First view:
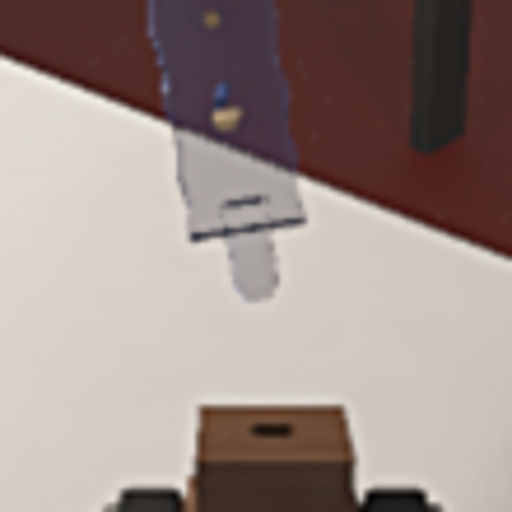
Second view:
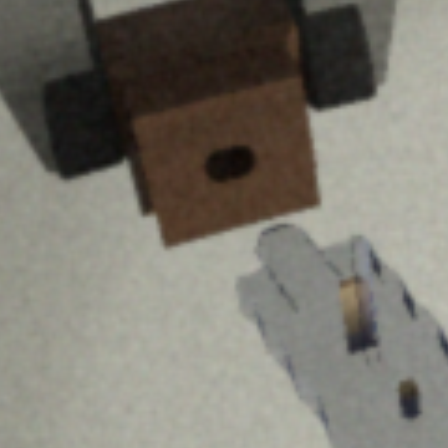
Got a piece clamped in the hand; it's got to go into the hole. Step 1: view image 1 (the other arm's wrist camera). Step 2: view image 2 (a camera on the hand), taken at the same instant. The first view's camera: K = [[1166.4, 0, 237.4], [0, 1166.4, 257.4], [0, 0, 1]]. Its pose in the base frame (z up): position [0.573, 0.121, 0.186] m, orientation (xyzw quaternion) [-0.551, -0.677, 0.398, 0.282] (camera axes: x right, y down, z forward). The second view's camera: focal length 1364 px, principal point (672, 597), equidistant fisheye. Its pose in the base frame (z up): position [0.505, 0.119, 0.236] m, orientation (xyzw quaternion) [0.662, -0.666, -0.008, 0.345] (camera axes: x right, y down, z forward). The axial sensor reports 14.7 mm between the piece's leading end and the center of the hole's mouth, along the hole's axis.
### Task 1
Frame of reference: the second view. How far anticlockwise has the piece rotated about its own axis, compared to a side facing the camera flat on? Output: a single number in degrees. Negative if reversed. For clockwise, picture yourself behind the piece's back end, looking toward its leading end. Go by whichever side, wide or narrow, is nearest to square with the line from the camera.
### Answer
-23

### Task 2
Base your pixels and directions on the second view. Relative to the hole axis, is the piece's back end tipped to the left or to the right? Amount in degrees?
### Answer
right, 9°

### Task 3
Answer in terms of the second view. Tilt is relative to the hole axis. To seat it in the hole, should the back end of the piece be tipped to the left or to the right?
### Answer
left
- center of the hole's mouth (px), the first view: (273, 430)
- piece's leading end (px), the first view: (258, 298)
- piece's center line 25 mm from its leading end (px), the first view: (219, 57)
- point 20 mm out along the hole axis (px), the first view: (274, 248)
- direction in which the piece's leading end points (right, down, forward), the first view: [0.16, 0.95, 0.27]
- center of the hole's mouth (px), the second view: (230, 163)
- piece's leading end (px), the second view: (275, 236)
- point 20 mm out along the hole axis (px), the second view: (268, 273)
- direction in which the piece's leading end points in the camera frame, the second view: [-0.55, -0.64, 0.54]
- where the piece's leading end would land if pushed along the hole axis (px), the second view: (246, 159)
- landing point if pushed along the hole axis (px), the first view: (258, 430)

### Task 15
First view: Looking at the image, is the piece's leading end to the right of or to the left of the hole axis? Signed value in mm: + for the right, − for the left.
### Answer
-1.6

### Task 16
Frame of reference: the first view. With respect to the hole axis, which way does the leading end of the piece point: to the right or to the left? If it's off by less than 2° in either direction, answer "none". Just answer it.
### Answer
right

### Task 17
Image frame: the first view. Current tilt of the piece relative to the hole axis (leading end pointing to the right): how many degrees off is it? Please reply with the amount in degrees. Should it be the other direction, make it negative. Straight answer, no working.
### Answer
9
